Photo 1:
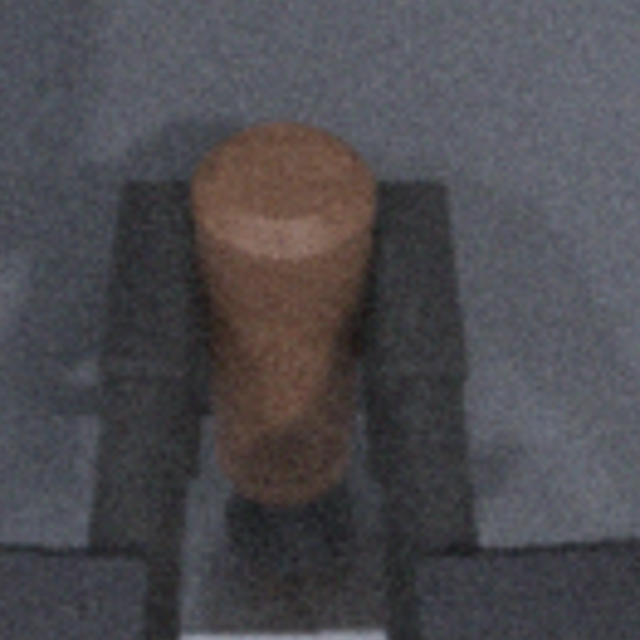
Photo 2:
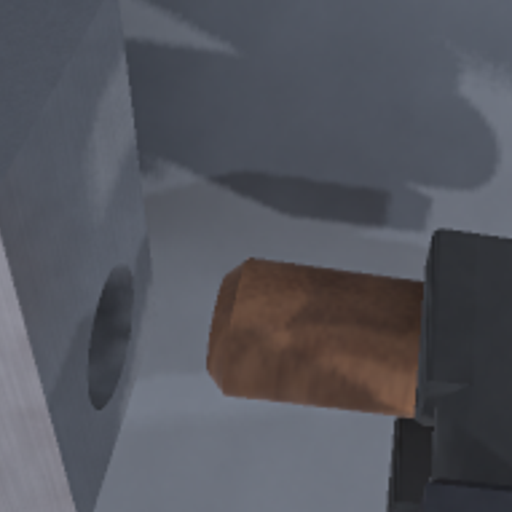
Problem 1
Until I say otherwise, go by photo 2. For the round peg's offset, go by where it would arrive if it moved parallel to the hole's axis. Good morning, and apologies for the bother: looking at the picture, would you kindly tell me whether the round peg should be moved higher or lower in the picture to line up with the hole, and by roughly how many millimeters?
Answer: Lower, by 2 mm
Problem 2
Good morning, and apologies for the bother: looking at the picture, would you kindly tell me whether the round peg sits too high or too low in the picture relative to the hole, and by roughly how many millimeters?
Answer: Too high, by 2 mm
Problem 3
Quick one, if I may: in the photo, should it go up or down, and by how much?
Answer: Down, 2 mm
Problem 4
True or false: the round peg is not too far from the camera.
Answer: False
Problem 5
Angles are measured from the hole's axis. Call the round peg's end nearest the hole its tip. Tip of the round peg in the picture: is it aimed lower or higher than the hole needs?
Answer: higher
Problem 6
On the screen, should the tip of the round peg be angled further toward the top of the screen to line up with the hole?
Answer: No
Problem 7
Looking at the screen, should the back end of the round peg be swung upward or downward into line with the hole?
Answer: upward
